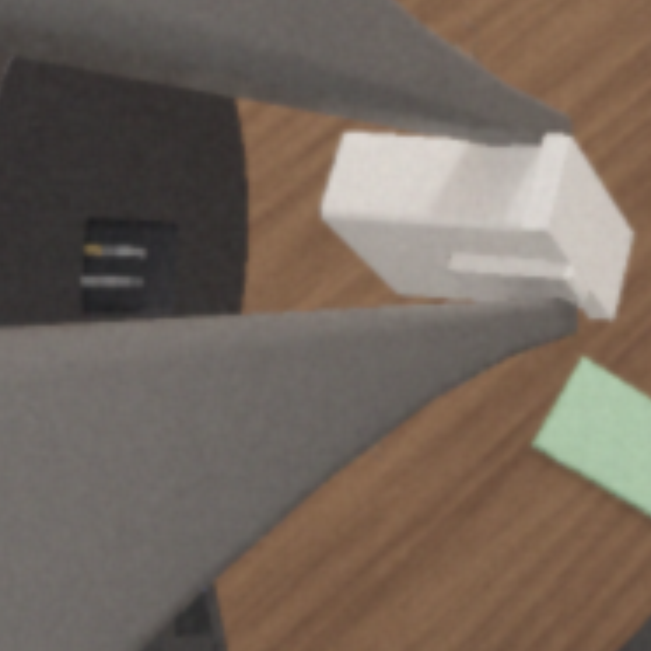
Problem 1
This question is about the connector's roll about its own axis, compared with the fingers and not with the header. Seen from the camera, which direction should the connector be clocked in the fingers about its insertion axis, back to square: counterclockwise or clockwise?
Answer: counterclockwise
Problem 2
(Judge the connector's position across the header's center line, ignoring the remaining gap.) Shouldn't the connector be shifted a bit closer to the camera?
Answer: No
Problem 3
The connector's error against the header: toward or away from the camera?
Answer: Toward
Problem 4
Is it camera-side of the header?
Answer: Yes.
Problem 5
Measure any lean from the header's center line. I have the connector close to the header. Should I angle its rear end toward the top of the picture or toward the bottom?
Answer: Top
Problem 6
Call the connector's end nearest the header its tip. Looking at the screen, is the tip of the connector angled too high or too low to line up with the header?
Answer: Too high
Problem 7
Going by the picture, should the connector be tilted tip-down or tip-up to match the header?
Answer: tip-down
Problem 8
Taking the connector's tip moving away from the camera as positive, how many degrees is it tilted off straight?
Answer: 8.5°
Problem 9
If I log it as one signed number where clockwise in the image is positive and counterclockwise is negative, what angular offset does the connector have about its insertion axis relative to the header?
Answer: 23.7°
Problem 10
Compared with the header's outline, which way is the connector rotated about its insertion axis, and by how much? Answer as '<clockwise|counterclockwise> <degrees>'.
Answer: clockwise 23.7
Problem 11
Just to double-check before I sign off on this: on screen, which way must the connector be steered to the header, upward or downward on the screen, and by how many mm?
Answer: Downward, 4.9 mm
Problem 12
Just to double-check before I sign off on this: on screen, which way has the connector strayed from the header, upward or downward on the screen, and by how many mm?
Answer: Upward, 4.9 mm
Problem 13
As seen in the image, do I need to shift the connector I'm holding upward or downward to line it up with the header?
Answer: downward
